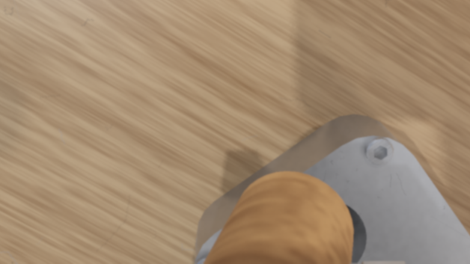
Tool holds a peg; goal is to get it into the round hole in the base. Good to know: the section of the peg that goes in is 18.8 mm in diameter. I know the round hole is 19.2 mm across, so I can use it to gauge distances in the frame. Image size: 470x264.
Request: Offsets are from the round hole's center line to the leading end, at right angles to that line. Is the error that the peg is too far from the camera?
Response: No
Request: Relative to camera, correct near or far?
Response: Far
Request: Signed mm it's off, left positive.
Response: 4.0 mm
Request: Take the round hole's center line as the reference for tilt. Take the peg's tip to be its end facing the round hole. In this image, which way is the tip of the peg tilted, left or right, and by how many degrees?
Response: Right, 16 degrees
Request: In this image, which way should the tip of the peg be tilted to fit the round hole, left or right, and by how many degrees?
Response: Left, 16 degrees
